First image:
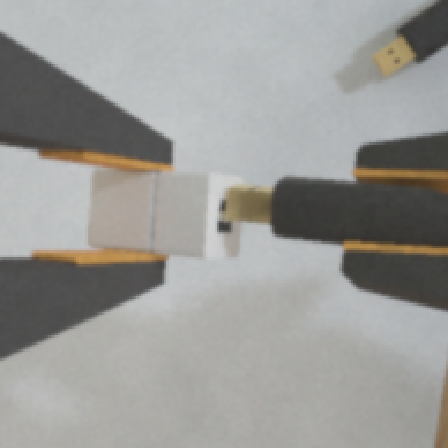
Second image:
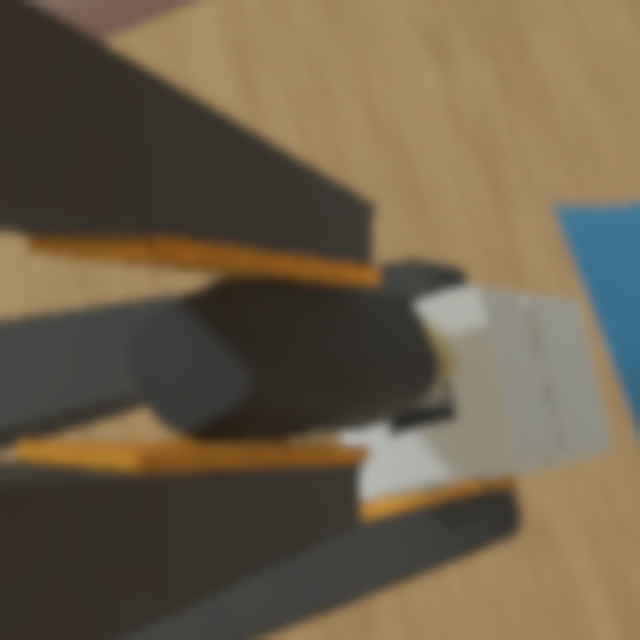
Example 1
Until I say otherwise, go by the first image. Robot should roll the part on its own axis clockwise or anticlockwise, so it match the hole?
clockwise
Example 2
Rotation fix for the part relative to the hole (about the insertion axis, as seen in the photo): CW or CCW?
CW
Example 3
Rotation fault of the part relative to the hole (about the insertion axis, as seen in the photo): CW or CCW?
CCW
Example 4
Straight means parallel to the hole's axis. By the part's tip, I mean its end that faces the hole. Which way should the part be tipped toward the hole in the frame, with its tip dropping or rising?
dropping
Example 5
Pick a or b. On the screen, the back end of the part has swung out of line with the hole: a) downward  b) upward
a
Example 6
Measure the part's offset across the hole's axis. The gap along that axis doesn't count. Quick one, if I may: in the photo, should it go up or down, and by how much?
Down, 3.7 mm
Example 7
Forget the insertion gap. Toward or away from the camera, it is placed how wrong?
Too far away from the camera
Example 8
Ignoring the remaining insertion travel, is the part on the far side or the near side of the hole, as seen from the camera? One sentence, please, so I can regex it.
It is on the far side.
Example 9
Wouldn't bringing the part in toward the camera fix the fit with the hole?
Yes
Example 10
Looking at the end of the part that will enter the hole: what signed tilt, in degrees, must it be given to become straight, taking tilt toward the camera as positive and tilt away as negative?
-3°
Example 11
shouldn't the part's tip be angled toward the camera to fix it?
no
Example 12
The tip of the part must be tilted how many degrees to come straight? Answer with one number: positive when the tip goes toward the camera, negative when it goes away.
-3°
